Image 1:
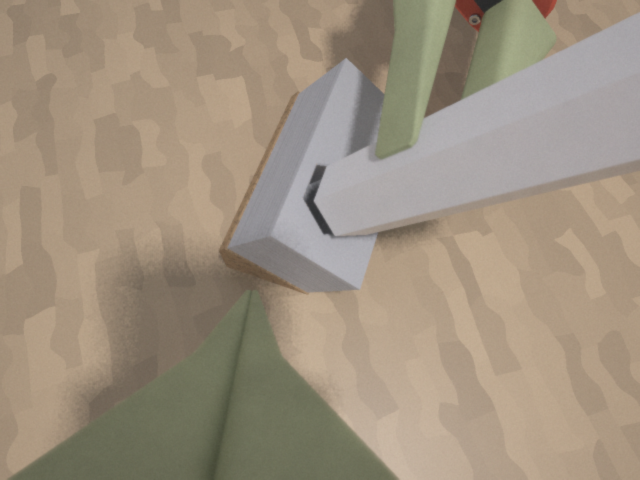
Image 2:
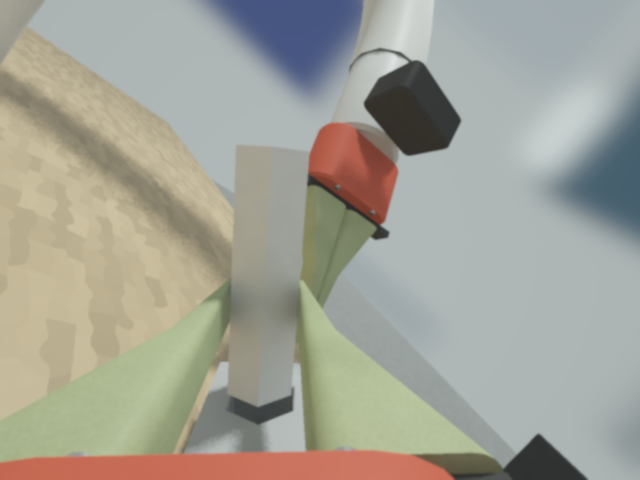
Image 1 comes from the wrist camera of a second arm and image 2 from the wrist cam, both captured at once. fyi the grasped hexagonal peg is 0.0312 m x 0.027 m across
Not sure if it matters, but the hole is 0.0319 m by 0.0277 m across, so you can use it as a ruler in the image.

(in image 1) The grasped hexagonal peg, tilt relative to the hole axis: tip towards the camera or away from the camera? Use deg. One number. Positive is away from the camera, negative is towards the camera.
1
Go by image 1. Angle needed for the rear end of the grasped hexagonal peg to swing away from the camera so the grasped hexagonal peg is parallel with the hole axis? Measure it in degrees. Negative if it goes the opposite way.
1
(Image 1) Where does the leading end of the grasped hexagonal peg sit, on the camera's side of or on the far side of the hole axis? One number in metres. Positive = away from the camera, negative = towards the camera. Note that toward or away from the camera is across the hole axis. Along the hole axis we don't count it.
-0.0006
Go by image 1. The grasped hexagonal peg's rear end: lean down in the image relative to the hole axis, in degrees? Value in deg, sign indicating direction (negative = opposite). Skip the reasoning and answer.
-1
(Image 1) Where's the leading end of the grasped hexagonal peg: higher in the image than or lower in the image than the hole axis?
Lower
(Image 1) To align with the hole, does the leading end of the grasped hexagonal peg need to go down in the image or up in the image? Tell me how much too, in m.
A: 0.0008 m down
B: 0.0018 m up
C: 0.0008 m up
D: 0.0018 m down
B
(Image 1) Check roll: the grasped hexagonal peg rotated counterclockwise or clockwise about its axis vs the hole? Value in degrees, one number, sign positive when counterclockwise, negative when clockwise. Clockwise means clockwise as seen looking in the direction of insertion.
1
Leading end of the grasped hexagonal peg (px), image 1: (346, 201)
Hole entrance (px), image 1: (337, 199)
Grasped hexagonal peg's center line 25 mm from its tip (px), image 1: (391, 185)
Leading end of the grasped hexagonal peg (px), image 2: (261, 383)
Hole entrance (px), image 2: (262, 397)
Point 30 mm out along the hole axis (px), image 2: (264, 335)
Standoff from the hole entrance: 0.0061 m
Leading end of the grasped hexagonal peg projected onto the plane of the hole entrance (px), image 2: (260, 395)
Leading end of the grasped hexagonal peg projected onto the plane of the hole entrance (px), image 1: (337, 204)
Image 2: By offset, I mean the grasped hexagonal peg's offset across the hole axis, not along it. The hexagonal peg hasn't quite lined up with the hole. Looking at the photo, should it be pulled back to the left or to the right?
It should be pulled back to the right.
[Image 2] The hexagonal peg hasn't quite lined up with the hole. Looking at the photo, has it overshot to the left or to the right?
It has overshot to the left.
